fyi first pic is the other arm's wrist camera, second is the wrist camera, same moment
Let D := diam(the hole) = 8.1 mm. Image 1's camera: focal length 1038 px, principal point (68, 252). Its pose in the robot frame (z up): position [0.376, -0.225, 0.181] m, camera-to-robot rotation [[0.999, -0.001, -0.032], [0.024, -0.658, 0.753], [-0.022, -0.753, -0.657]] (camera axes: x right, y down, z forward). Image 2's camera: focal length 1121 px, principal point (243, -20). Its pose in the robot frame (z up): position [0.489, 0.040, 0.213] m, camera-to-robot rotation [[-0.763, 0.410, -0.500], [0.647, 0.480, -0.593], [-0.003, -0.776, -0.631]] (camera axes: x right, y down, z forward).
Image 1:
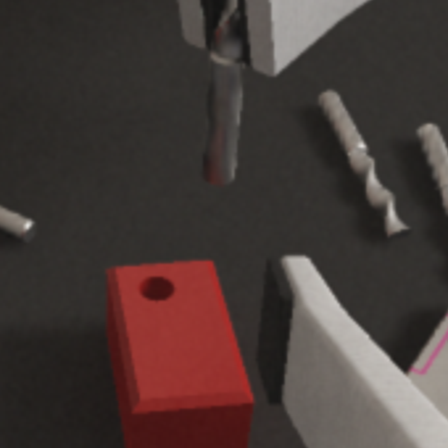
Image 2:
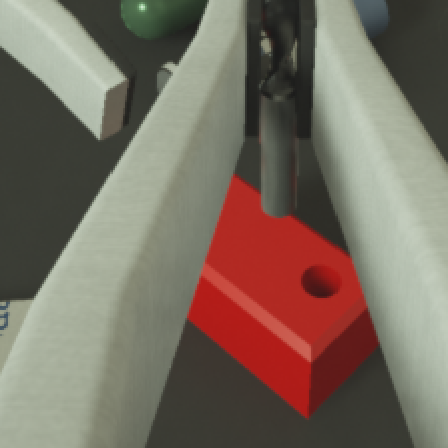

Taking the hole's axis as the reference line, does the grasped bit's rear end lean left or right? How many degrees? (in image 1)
Left, 1°
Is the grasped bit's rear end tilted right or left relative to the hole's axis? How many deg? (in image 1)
Left, 1°
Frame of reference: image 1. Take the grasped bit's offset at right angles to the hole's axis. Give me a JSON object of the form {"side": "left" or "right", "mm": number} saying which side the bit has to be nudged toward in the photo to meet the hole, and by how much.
{"side": "left", "mm": 11}
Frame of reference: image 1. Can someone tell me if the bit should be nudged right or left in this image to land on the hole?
It should be nudged left.
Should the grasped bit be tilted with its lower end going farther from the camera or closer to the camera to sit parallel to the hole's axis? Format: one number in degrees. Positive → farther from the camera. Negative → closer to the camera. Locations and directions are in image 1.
-2
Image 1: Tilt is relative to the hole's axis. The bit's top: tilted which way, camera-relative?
Toward the camera.
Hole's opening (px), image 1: (156, 288)
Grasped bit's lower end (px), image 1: (217, 177)
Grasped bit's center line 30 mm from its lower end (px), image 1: (228, 50)
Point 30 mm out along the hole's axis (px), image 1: (161, 181)
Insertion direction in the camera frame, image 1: [0.02, 0.75, 0.66]
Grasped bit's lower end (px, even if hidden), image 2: (279, 206)
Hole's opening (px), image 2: (321, 281)
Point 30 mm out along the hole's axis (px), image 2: (327, 184)
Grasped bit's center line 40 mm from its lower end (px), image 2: (279, 36)
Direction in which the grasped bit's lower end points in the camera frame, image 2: [0.02, 0.80, 0.60]
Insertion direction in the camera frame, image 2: [0.00, 0.78, 0.63]
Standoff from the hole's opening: 32 mm
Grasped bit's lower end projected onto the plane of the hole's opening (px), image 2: (276, 309)
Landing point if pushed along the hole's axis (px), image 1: (207, 291)
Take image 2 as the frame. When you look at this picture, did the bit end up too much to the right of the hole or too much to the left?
left
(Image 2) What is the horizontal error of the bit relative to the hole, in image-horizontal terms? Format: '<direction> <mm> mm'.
left 9 mm
